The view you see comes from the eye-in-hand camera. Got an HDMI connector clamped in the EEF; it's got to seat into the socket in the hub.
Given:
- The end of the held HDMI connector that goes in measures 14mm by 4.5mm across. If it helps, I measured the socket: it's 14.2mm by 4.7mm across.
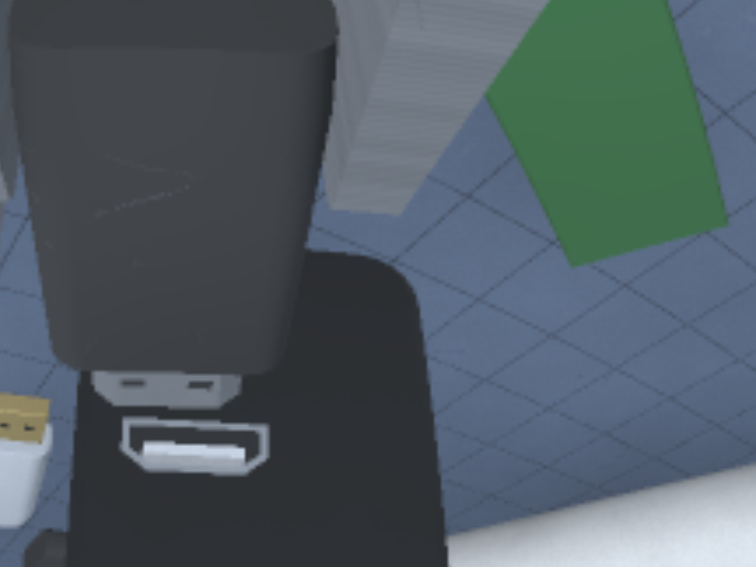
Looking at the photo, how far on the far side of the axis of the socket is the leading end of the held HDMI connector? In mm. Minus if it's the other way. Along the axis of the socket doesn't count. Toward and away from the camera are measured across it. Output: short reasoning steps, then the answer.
Tip at (166, 388), socket at (195, 446)
Gap along the axis ≈ 11.5 mm
Pushed straight in, it lands at (160, 445)
Its miss has a component of 4.6 px closer to the camera
Scale that way ≈ 8.04 px/mm
Offset = 4.6 / 8.04 = 0.6 mm
Answer: -0.6
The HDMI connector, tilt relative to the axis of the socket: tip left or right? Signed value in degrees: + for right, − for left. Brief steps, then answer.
Tip at (166, 388)
30 mm back along its center line: (171, 165)
If it were straight, that would be at (191, 167)
The difference has a component of 20.1 px left
At about 14.14 px/mm, that's 20.1 / 14.14 = 1.4 mm
Its back end leans asin(1.4 / 30) = 3° that way, so its tip points right
Answer: 3
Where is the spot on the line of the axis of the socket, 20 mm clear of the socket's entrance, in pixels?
(214, 339)
